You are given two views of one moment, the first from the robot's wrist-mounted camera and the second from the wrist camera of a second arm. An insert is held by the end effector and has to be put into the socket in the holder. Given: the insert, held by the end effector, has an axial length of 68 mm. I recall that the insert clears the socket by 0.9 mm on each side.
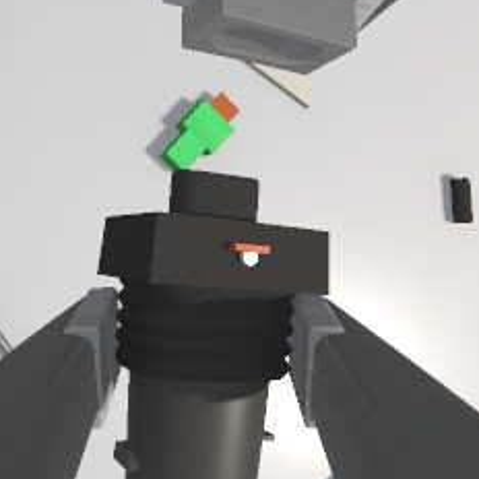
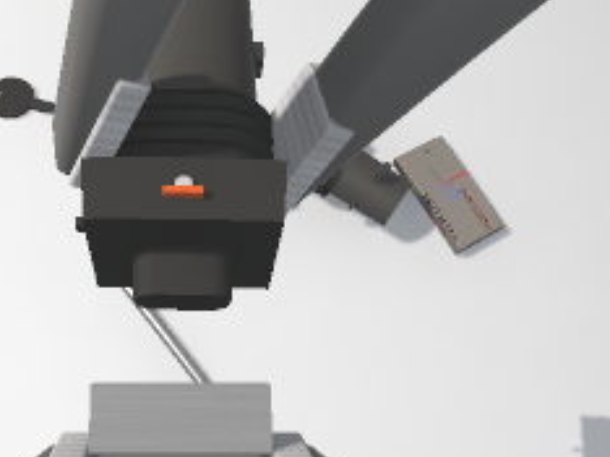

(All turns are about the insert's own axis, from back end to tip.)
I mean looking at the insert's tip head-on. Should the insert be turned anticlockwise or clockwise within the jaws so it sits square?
Clockwise

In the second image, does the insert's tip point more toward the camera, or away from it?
Toward

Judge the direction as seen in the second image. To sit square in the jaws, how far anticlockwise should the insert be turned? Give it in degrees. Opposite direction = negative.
-25
